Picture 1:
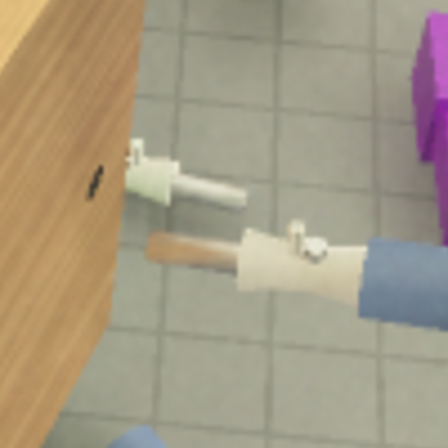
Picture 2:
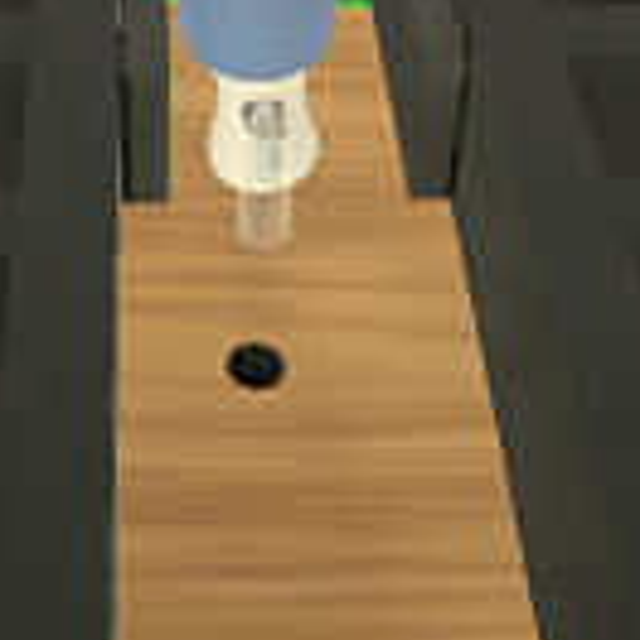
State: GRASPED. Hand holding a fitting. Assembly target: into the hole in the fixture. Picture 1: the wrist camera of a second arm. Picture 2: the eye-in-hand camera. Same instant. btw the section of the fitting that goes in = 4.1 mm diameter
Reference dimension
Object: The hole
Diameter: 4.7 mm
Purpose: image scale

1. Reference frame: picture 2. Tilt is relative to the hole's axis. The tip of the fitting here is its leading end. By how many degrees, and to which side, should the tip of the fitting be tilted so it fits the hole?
6° to the left
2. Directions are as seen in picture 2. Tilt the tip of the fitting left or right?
Left
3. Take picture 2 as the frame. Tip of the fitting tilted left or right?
Right
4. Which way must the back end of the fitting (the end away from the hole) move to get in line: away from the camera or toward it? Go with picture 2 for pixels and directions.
Away from the camera
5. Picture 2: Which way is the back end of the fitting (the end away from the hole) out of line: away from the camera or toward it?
Toward it
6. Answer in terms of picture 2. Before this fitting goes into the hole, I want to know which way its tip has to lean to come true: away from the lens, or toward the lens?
Toward the lens
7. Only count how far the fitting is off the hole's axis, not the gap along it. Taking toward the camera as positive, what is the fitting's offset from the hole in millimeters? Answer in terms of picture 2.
-7.4 mm
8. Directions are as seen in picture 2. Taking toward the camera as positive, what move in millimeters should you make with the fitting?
7.4 mm
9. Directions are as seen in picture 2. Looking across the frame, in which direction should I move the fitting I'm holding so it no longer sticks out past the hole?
To the right.
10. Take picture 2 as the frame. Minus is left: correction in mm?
1.4 mm
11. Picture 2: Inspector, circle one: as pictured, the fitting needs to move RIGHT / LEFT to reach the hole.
Right
